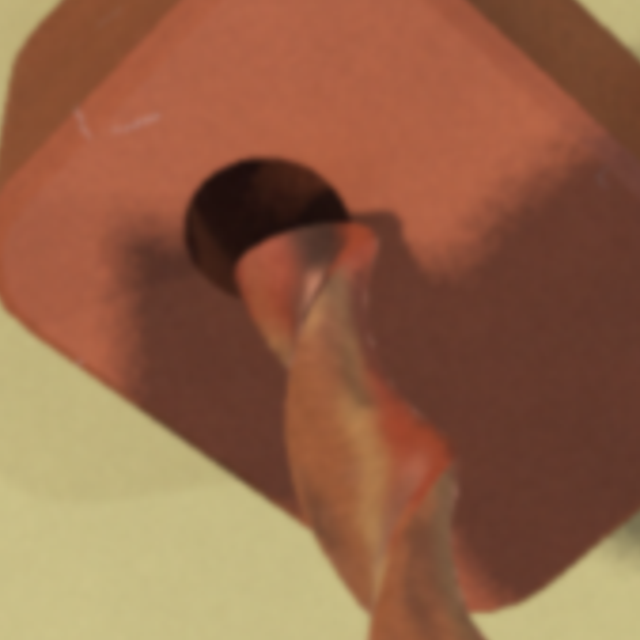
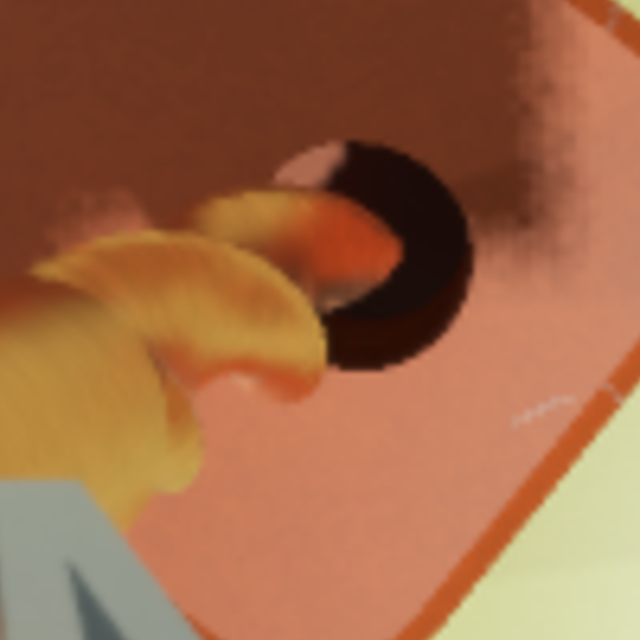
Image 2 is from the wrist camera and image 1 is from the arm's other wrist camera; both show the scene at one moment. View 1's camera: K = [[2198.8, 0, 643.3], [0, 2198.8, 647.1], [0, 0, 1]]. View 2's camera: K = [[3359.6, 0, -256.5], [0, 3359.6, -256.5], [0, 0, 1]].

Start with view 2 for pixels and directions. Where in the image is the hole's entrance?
x=356, y=256

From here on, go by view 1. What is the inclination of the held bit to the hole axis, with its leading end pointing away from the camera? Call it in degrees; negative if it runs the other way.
-0.3

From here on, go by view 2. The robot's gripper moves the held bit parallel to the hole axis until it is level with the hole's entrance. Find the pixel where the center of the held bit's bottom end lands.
x=306, y=263

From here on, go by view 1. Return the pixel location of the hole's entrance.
x=268, y=232

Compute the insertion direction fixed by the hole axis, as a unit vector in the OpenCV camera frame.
[-0.14, -0.64, 0.76]

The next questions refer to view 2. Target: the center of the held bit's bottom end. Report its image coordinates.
x=303, y=270

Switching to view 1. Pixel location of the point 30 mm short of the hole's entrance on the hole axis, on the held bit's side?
x=273, y=438

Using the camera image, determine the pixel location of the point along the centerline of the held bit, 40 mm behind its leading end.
x=406, y=554

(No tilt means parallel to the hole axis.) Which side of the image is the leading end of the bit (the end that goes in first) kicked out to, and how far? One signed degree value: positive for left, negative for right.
8.2°

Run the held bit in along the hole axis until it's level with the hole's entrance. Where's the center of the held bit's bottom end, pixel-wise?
x=305, y=229

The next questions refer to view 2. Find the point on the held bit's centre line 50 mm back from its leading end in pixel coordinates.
x=97, y=381

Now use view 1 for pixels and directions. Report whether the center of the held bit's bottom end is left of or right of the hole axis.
right

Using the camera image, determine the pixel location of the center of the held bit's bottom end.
x=306, y=257
